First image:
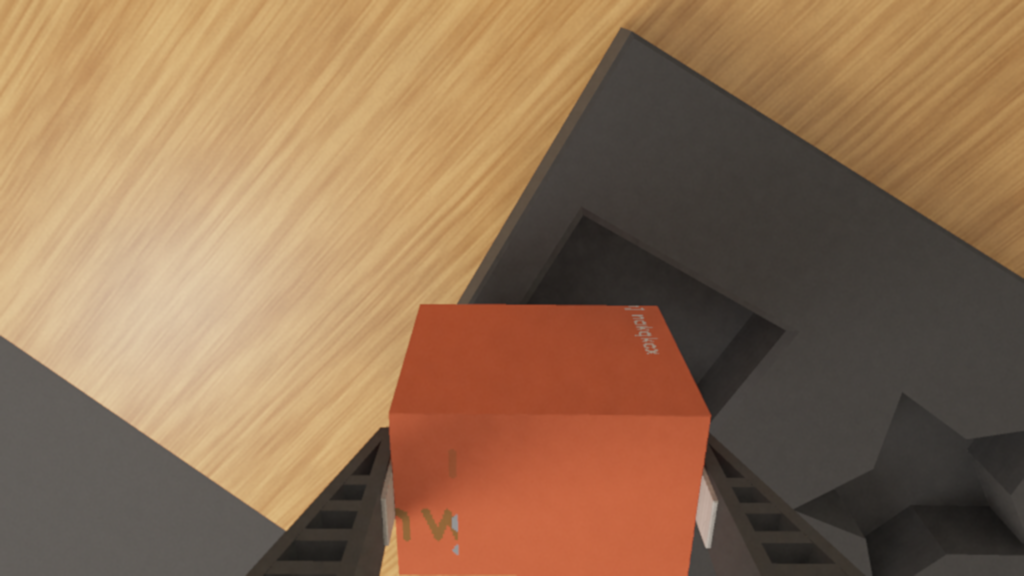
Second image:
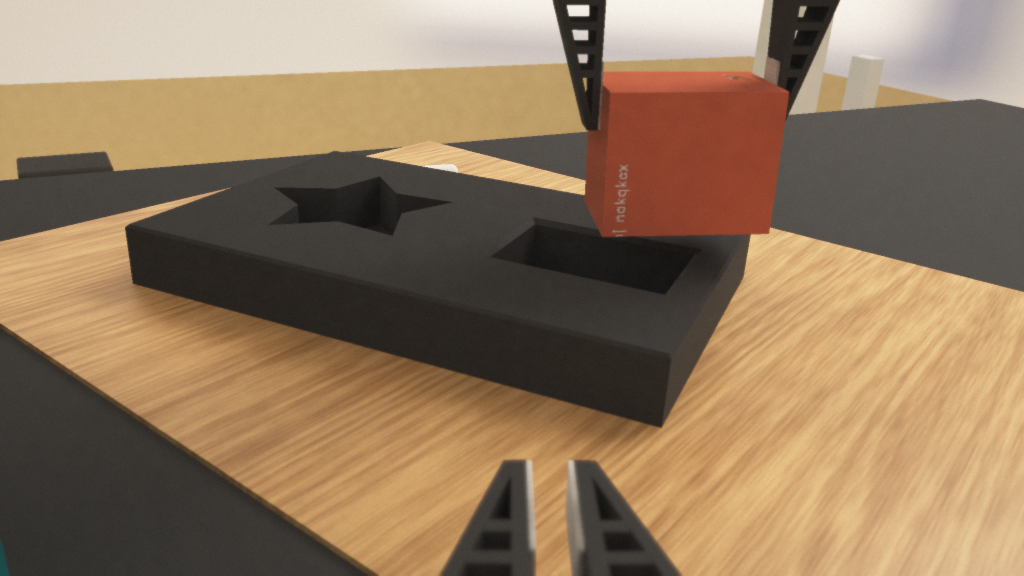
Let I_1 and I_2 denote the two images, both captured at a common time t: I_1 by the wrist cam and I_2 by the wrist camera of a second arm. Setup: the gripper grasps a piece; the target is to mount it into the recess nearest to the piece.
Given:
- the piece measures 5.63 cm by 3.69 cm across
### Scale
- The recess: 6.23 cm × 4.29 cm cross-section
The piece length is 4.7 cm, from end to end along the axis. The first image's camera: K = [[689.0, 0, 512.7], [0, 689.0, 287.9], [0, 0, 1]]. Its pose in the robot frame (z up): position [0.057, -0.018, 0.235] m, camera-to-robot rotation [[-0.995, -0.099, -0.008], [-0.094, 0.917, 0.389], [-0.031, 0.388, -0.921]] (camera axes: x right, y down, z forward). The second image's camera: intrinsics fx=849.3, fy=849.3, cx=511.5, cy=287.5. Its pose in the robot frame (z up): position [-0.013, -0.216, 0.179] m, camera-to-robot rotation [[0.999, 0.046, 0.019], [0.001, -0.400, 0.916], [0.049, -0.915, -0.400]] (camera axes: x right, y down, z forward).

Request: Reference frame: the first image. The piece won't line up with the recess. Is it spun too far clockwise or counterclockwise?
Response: It's spun 29° too far counterclockwise.
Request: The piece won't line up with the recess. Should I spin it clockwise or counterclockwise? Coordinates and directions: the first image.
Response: Spin it 29° clockwise.
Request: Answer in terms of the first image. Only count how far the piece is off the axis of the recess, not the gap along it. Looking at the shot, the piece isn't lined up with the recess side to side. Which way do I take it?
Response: Right
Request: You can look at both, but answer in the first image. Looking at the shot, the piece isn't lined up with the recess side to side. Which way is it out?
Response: Left
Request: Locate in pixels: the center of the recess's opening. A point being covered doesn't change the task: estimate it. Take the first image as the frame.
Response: (641,343)
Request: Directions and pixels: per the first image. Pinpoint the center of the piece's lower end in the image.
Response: (536,372)
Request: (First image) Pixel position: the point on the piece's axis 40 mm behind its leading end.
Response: (544,475)
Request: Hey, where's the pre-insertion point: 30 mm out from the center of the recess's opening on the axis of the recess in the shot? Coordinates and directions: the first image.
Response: (660,405)
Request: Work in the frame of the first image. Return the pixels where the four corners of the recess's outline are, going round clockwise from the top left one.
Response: (583,217), (788,334), (691,452), (497,351)
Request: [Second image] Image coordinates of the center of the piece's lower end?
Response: (672,217)
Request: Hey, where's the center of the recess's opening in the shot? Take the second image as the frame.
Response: (593,252)
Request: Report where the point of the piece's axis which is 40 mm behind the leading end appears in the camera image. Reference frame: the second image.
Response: (682,102)
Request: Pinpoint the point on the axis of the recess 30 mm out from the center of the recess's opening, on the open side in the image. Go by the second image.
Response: (601,168)
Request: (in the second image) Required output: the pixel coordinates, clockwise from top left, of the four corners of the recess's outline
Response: (486,254), (535,219), (695,250), (663,292)
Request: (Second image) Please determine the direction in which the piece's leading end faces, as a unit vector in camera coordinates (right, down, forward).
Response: [-0.01, 0.91, 0.41]
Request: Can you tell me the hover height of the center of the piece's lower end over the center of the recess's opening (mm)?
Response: 13 mm
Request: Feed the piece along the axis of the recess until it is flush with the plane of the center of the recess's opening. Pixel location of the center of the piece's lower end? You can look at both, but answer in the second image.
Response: (667,250)
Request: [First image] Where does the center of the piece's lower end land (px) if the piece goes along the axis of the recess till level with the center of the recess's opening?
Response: (536,349)
